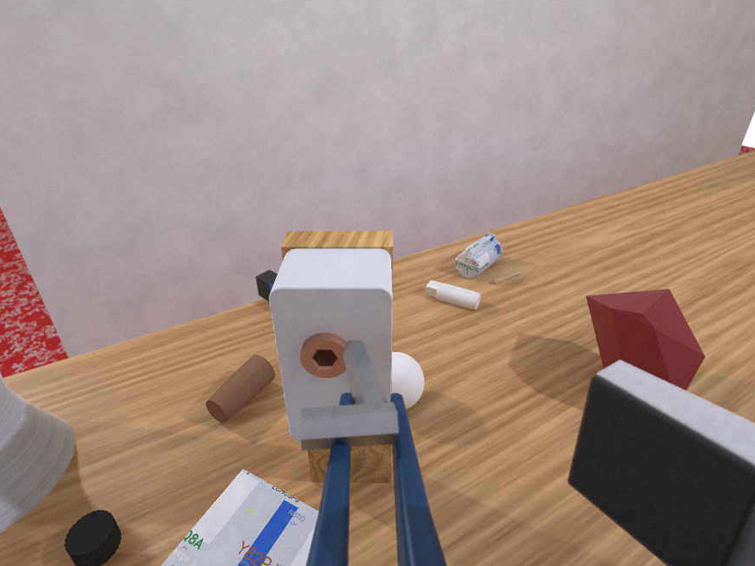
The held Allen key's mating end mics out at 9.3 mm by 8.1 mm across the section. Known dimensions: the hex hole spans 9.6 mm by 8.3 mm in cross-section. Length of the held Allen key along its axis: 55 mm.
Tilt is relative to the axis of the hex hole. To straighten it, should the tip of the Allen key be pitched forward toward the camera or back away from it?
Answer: The tip should be pitched forward toward the camera.
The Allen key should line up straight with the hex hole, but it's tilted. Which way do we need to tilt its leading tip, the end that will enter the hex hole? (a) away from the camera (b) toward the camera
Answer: b
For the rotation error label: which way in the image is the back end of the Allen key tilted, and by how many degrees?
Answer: Right, 6°
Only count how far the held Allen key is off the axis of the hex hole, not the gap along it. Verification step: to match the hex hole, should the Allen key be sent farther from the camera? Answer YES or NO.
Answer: YES
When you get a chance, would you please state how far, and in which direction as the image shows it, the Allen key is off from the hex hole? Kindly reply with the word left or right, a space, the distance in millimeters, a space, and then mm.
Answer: right 10.7 mm
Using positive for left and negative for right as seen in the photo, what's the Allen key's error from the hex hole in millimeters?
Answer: -10.7 mm
